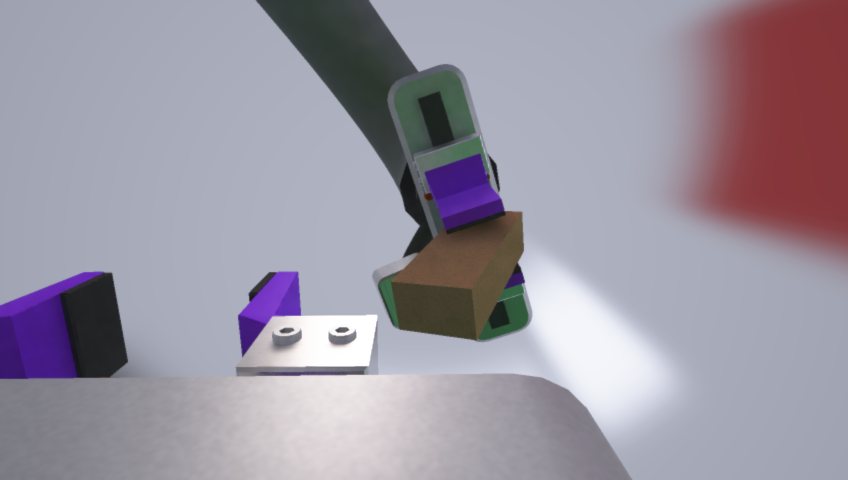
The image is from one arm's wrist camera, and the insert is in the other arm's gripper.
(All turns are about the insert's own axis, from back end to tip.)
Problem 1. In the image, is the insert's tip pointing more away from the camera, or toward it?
toward
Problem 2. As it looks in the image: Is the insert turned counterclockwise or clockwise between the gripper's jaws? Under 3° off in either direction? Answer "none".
clockwise
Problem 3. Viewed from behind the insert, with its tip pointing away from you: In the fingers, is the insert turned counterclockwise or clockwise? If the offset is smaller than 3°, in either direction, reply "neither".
counterclockwise
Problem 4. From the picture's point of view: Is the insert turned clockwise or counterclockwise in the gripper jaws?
clockwise
